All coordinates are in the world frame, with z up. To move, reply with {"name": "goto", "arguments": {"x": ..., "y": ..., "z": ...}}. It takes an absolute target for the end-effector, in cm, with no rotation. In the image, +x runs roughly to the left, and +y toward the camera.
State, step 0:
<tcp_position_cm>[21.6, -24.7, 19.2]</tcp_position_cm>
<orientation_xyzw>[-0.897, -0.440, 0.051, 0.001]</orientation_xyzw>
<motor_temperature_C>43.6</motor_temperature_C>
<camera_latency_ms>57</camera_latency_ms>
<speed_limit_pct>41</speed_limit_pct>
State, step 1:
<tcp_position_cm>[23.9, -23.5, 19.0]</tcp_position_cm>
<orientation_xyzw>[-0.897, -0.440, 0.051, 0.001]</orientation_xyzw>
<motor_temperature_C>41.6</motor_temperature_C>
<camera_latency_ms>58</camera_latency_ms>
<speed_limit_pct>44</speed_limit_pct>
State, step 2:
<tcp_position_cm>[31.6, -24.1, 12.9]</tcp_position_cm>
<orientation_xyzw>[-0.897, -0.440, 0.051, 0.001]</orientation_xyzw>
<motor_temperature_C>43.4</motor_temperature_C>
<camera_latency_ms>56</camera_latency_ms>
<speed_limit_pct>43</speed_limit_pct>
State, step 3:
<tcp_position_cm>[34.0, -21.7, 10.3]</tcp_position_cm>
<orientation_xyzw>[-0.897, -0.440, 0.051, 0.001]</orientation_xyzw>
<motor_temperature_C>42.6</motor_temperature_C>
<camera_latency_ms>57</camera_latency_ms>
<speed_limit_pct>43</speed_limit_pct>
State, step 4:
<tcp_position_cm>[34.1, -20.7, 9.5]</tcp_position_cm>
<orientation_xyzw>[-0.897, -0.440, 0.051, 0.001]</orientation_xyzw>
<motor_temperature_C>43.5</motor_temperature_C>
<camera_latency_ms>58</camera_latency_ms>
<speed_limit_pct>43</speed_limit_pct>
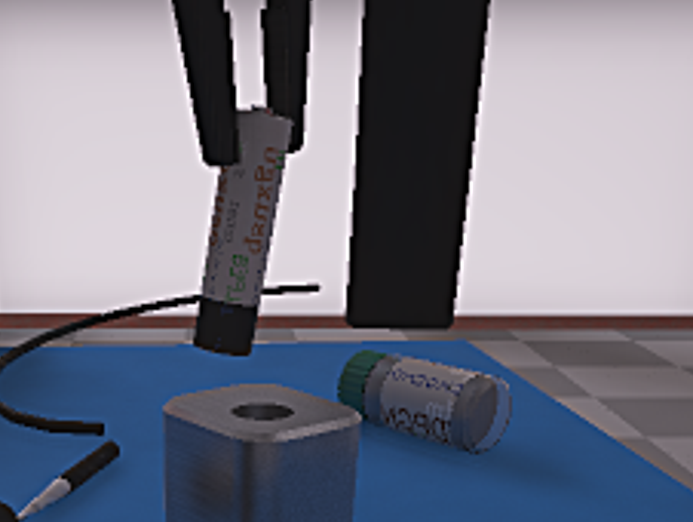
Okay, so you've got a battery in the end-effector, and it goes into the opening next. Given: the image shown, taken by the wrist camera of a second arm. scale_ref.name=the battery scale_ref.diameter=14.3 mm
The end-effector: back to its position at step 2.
{"name": "goto", "arguments": {"x": 31.6, "y": -24.1, "z": 12.9}}
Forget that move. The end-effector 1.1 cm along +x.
{"name": "goto", "arguments": {"x": 35.2, "y": -20.7, "z": 9.5}}
